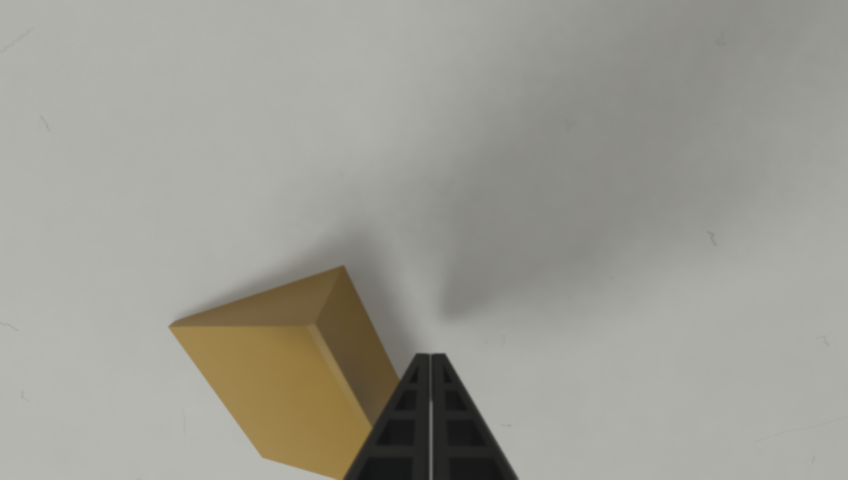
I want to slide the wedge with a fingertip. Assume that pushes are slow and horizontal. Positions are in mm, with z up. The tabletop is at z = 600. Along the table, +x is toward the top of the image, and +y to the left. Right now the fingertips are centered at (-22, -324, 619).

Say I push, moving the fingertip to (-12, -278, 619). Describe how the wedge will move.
It slides, and turns counterclockwise by about 40° (seen from above).

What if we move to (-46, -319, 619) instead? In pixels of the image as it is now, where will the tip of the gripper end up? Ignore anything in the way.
(410, 436)

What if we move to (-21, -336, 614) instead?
(474, 353)

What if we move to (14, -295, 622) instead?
(294, 244)

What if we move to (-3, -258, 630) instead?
(117, 330)
